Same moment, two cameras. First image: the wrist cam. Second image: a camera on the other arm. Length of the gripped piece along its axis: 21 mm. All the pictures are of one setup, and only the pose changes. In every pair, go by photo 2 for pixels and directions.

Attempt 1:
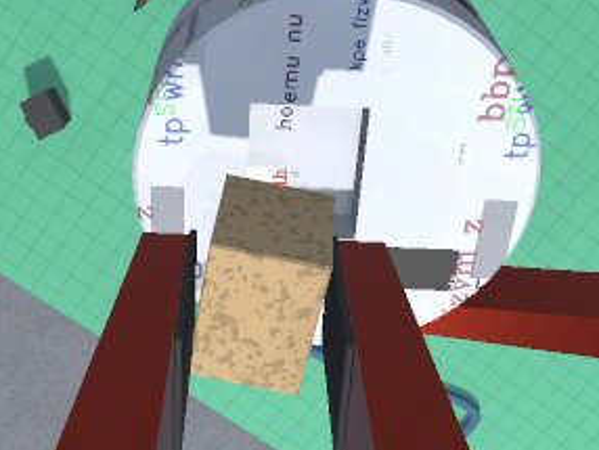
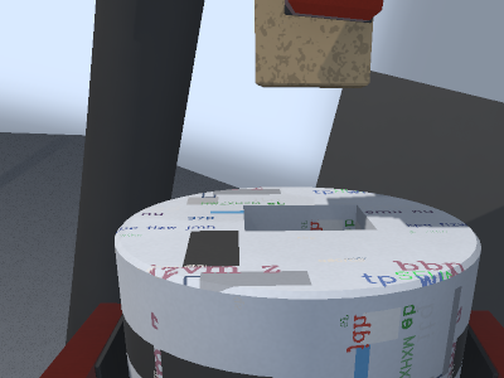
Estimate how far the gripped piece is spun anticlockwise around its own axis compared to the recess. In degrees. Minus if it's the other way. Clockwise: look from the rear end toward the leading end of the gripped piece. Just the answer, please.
-7.6

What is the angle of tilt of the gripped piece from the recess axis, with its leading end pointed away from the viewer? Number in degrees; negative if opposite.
-4.7

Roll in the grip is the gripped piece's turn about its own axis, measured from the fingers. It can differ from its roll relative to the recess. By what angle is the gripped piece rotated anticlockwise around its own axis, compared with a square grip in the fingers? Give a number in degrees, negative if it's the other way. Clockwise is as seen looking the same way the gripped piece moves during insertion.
-7.6

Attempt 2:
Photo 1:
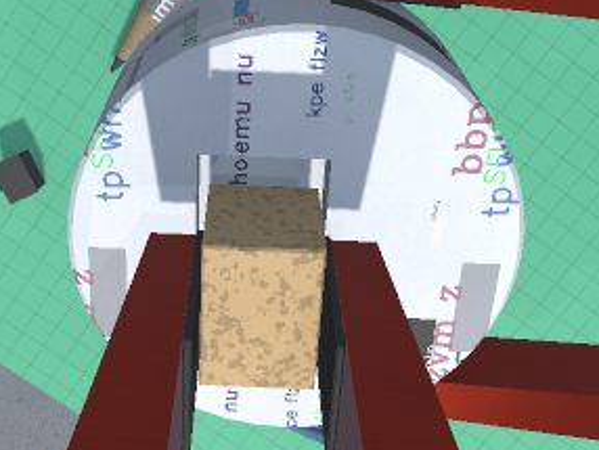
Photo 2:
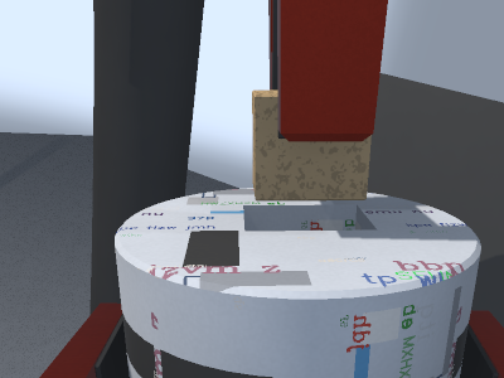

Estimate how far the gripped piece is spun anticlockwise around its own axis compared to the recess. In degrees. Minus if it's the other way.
0.0

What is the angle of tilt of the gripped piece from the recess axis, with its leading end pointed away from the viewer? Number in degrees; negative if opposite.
0.0

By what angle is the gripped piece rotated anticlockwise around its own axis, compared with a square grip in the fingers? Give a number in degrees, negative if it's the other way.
0.0

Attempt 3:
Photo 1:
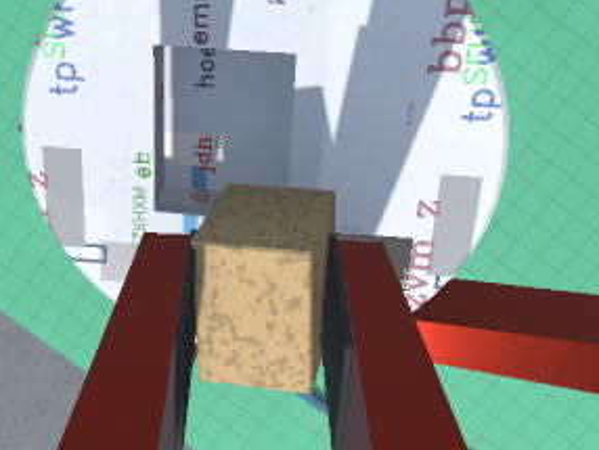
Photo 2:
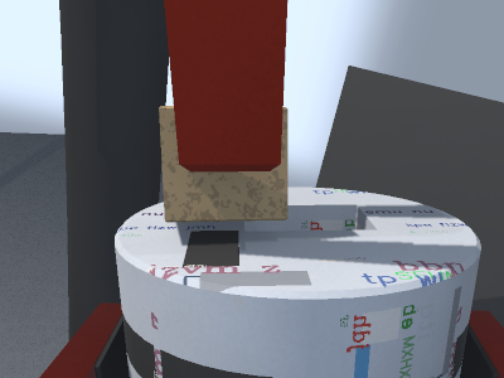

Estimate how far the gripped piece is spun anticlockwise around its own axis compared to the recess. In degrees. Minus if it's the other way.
4.2

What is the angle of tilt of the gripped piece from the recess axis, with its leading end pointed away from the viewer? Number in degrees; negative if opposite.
-9.1

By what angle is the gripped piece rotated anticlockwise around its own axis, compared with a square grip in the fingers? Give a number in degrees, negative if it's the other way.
4.2
